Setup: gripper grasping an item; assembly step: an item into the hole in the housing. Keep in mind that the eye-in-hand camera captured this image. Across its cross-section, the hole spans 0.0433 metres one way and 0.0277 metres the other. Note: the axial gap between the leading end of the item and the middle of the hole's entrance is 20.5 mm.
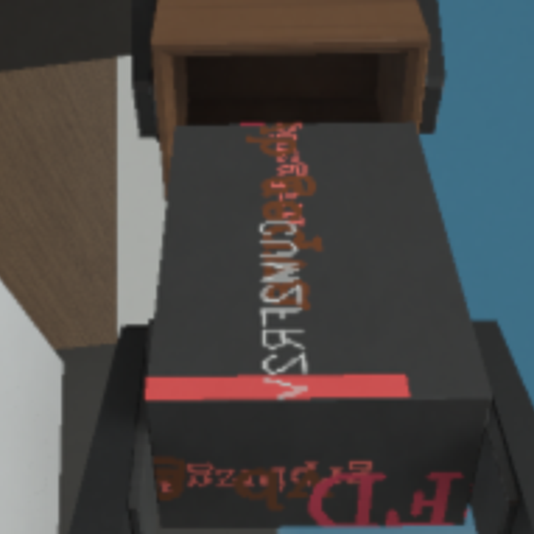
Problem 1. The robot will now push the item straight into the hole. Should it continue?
Yes. It's lined up and straight, so slide it straight in.
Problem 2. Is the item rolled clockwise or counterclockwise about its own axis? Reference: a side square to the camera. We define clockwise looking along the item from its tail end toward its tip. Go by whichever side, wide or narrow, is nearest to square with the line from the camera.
Clockwise
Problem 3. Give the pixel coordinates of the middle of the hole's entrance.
(288, 125)
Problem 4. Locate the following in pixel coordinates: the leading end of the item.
(293, 184)
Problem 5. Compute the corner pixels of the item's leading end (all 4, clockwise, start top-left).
(174, 125), (415, 121), (401, 239), (183, 242)
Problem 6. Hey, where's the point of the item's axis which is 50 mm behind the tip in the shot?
(309, 391)
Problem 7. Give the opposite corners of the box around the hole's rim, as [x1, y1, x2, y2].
[171, 56, 409, 188]
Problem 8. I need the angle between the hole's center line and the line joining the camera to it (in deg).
30.0°
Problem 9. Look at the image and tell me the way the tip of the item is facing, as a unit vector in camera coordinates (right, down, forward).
[0.00, -0.64, 0.77]
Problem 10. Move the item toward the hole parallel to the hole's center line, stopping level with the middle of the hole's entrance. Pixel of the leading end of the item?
(288, 125)
